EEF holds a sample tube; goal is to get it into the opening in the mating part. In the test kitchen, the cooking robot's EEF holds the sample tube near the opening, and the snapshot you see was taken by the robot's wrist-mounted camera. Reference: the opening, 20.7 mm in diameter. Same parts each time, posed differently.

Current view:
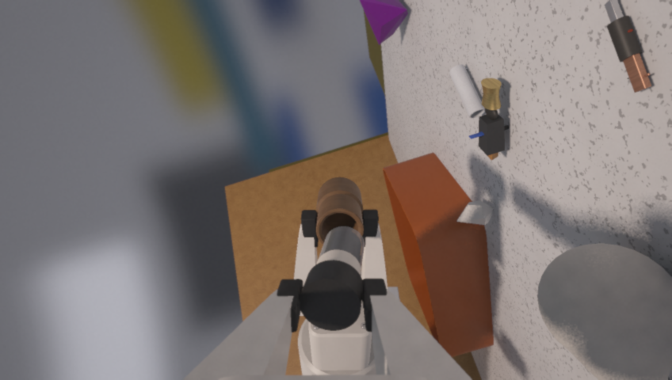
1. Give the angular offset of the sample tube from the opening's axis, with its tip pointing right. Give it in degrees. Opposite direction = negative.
8
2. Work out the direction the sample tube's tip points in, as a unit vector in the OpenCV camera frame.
[0.14, -0.37, 0.92]
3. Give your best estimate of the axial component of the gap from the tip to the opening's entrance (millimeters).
20.7 mm

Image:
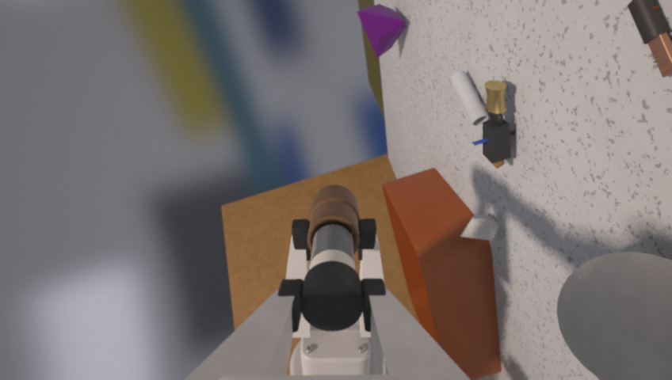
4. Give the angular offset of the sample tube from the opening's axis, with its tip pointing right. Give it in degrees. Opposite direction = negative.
0
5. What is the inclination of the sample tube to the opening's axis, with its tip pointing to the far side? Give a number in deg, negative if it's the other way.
-6
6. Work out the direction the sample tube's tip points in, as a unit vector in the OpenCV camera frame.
[0.00, -0.40, 0.92]
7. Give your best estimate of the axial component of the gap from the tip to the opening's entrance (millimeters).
1.0 mm

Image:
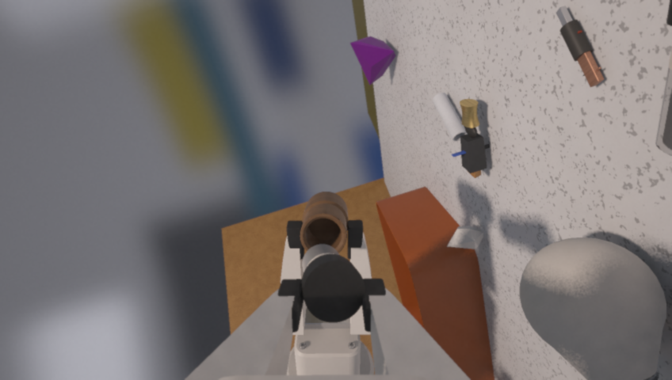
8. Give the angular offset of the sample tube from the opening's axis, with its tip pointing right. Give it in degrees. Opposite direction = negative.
-7
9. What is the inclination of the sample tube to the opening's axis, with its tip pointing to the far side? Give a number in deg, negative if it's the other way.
12
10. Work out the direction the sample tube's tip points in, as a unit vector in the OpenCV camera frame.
[-0.14, -0.05, 0.99]
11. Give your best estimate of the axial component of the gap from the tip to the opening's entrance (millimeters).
21.5 mm
